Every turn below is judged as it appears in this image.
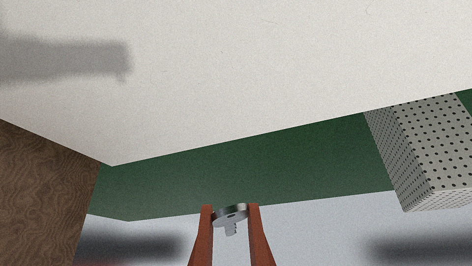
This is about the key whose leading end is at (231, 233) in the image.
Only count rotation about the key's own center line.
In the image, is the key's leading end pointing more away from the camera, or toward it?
Away
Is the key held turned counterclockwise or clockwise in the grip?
Counterclockwise
